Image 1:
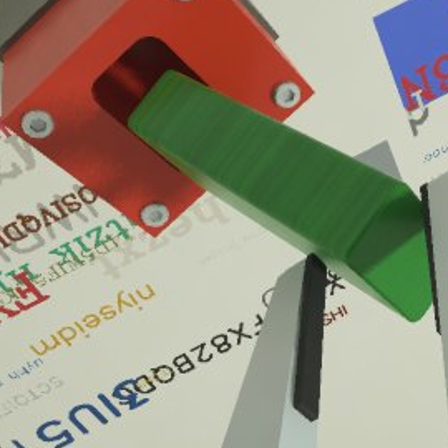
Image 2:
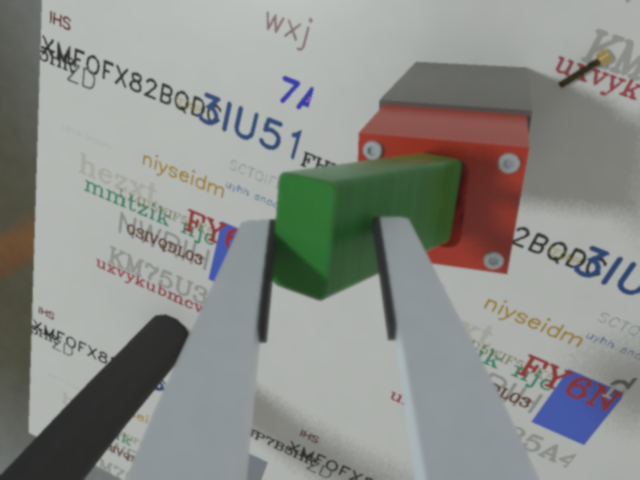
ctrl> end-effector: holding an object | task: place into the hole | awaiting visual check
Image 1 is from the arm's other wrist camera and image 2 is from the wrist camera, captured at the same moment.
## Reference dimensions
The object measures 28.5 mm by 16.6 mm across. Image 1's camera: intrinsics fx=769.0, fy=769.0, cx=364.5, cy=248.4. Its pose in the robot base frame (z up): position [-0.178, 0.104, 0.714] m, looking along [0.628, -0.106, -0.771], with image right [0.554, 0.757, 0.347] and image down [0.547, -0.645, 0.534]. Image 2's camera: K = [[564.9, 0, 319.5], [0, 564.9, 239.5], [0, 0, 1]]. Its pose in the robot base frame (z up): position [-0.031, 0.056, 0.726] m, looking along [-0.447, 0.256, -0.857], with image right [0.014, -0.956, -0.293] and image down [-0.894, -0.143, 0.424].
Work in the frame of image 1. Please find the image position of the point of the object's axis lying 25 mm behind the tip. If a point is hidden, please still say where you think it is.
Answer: (247, 165)

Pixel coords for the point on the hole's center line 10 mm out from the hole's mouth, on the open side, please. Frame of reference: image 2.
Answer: (430, 214)

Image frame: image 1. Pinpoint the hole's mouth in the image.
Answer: (169, 108)

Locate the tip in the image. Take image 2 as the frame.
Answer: (433, 197)

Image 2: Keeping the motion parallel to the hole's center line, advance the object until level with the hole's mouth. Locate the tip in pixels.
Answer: (435, 191)

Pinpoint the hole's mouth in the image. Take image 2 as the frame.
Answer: (434, 203)

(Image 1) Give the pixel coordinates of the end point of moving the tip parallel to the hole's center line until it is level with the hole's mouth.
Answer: (182, 120)

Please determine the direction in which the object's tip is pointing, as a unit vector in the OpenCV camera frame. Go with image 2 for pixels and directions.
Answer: [0.57, -0.18, 0.80]

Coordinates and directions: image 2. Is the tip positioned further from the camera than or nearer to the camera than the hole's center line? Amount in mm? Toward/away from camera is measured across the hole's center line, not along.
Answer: 4.3 mm nearer

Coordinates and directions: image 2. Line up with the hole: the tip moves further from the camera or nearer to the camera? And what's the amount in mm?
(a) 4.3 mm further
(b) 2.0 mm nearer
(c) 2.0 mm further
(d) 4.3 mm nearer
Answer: a

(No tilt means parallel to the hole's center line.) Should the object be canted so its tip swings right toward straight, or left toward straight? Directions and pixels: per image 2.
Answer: Left

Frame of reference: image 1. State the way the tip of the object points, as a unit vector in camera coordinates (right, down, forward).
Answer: [-0.67, -0.39, 0.63]

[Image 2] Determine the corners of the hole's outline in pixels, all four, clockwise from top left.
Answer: (408, 155), (470, 161), (459, 249), (401, 241)

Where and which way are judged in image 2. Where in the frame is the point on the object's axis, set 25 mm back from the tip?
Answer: (399, 207)

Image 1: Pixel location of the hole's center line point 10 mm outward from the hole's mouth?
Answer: (175, 125)

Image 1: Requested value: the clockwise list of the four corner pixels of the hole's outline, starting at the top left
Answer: (82, 91), (149, 28), (247, 123), (186, 179)

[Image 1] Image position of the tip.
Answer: (186, 130)

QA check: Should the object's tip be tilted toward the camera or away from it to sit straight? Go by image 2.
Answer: The tip should be tilted 8° toward the camera.

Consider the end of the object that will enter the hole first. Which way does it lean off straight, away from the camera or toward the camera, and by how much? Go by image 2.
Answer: Away from the camera, 8°

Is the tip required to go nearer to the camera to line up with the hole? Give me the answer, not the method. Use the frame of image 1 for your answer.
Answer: yes

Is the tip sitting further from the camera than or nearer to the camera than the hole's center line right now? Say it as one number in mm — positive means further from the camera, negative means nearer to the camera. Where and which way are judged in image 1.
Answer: 4.0
